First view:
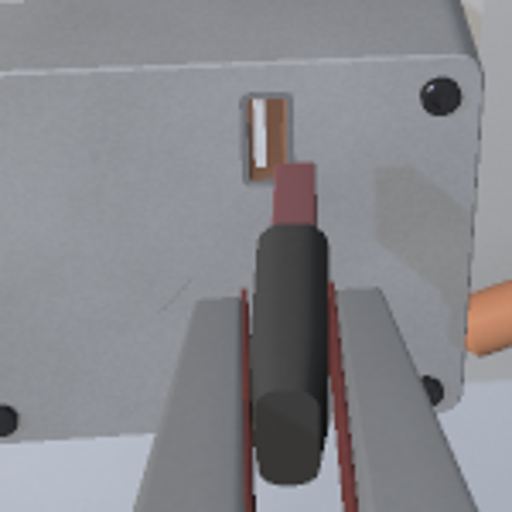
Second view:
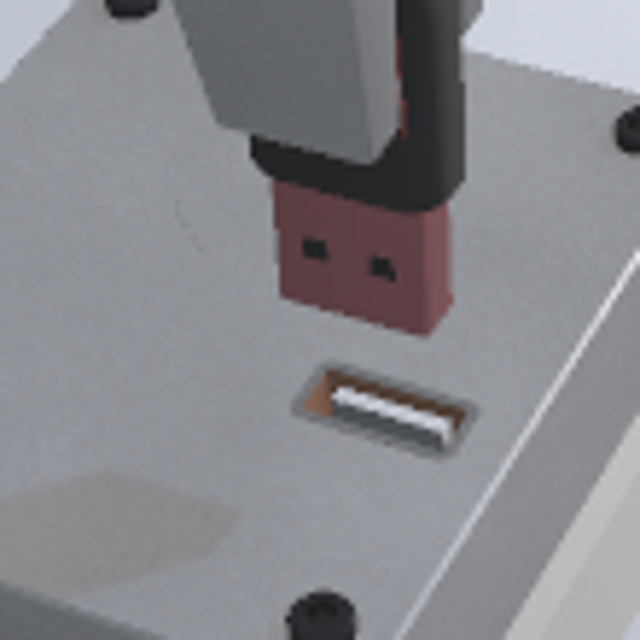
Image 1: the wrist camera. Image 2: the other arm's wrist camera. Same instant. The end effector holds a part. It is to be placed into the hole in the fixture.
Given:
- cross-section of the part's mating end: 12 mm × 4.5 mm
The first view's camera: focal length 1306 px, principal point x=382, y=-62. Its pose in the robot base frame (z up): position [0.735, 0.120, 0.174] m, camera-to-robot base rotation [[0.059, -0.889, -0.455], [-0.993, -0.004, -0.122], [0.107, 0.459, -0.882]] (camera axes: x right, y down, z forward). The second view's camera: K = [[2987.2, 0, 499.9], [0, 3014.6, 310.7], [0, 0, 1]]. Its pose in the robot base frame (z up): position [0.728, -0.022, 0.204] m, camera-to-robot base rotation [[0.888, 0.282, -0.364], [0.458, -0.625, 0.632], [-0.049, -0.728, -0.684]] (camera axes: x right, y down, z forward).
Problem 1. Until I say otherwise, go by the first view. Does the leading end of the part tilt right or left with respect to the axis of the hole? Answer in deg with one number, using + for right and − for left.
4
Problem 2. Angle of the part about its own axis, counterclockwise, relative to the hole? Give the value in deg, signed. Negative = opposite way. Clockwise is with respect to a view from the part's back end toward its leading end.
1
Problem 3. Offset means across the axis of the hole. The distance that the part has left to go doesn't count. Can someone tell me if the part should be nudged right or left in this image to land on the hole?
It should be nudged left.
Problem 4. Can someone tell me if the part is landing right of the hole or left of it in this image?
It's landing right of it.
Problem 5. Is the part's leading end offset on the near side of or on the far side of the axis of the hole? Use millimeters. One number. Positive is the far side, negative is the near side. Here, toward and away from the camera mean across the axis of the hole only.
-1.1
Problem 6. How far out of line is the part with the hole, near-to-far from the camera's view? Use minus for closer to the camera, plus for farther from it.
-1.1 mm
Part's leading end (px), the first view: x=296, y=204
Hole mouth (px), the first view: x=267, y=139
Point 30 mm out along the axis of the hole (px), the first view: x=276, y=313
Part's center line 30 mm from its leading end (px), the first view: x=288, y=411
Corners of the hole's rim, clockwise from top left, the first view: x=247, y=99, x=286, y=97, x=287, y=178, x=249, y=180
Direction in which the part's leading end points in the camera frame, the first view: [-0.03, -0.46, 0.89]
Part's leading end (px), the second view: x=366, y=302
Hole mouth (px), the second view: x=384, y=410
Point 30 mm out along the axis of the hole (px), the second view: x=352, y=104
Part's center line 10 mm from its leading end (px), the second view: x=359, y=191
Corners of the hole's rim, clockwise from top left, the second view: x=328, y=368, x=469, y=411, x=442, y=452, x=300, y=408
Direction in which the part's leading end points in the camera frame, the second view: [0.02, 0.77, 0.63]
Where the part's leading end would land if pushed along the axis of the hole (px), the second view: x=381, y=439
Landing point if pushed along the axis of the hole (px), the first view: x=291, y=130
